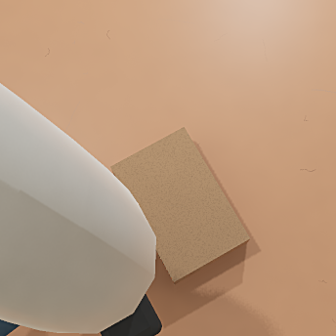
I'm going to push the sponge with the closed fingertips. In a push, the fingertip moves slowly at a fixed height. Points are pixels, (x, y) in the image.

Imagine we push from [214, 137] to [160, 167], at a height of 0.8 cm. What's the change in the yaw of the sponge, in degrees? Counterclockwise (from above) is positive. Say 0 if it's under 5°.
26
